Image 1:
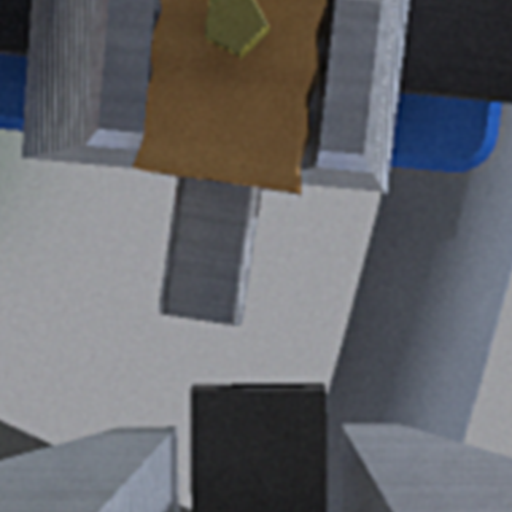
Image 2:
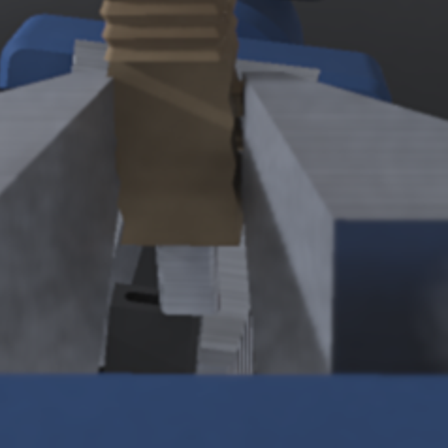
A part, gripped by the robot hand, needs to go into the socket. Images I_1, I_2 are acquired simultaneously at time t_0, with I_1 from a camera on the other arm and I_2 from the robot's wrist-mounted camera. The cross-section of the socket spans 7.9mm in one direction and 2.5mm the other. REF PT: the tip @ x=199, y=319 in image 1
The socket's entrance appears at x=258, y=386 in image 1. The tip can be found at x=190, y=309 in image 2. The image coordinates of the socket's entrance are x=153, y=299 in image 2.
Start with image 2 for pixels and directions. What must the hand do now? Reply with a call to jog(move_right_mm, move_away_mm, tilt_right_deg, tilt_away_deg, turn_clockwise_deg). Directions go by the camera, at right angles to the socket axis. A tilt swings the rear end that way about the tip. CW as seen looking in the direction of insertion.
jog(-5.0, 9.0, 9, 0, -3)
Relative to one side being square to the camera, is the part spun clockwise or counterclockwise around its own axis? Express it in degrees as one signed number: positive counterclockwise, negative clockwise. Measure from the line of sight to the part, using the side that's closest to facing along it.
-9
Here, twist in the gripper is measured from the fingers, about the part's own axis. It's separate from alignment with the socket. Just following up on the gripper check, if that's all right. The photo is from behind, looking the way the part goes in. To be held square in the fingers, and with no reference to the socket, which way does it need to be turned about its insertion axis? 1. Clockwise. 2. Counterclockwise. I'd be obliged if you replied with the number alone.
2
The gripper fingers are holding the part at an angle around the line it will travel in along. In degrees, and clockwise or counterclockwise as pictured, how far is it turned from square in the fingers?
7 degrees, clockwise
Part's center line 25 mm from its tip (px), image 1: x=241, y=37
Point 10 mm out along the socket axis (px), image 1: x=257, y=266
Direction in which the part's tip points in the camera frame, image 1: [-0.15, 0.99, 0.05]
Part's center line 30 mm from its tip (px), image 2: x=176, y=90
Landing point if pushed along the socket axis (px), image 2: x=186, y=343
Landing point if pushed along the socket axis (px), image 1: x=200, y=376
